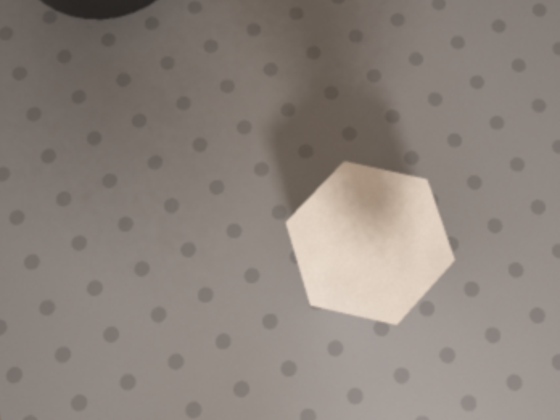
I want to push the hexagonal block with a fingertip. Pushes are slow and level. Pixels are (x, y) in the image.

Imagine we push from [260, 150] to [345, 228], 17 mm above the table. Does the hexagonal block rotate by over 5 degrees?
No.
